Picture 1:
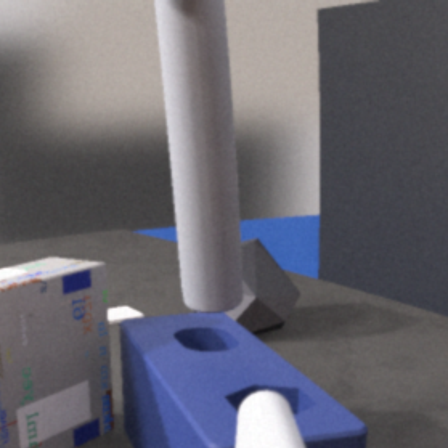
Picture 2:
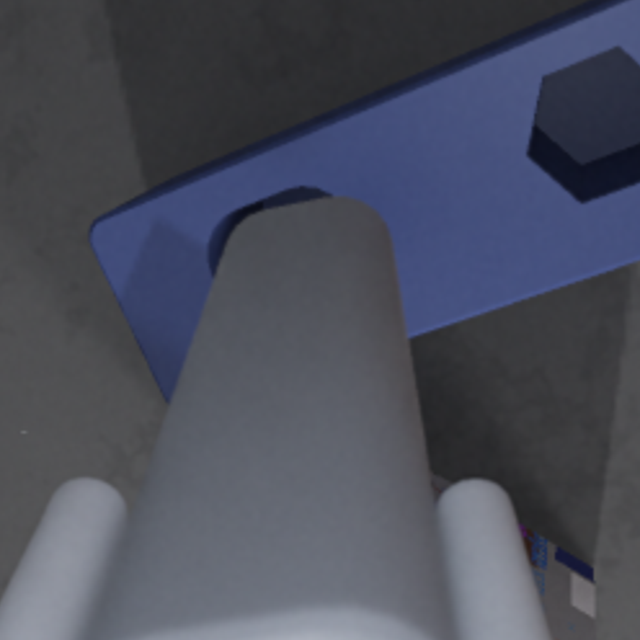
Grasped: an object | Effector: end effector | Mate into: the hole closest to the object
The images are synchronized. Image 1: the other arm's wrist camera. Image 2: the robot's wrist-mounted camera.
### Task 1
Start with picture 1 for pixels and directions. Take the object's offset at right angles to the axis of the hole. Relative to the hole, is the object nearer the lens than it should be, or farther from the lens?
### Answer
Nearer
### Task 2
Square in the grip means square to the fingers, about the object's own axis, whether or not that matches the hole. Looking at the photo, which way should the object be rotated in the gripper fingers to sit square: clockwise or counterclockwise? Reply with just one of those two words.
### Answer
clockwise
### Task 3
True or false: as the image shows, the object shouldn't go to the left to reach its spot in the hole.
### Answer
False
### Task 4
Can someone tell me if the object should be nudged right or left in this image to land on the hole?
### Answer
It should be nudged left.
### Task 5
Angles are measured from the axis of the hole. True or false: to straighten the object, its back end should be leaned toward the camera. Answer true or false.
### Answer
false
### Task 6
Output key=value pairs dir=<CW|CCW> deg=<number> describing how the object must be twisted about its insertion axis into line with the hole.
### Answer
dir=CCW deg=11
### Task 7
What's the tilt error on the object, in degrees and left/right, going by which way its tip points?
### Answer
3° right
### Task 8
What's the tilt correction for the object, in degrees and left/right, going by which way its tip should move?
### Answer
3° left
